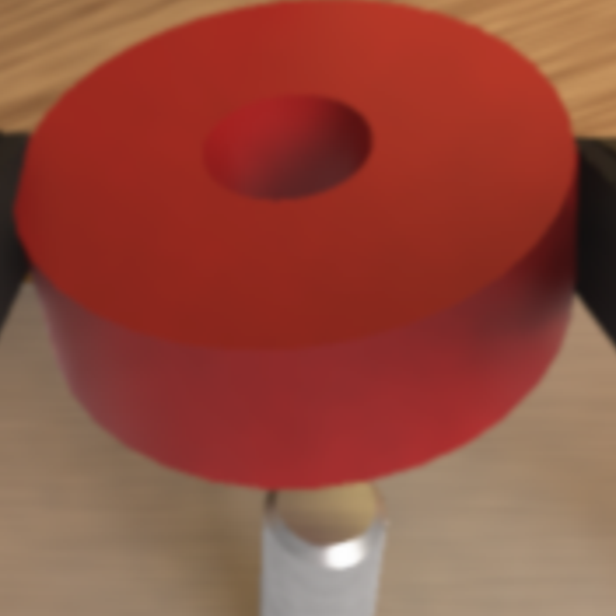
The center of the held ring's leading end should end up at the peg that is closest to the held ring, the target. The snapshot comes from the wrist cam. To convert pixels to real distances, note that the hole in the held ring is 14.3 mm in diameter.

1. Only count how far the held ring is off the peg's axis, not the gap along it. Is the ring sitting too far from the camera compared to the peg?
No

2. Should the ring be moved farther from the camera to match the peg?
Yes

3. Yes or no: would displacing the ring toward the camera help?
No

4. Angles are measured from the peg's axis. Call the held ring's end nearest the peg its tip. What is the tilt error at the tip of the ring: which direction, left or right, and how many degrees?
Right, 8.7°

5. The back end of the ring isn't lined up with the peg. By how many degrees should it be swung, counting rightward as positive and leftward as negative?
+8.7°

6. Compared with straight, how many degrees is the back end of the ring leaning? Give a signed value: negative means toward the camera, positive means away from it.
+4.5°

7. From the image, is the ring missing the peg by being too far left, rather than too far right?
Yes

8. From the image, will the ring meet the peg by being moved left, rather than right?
No
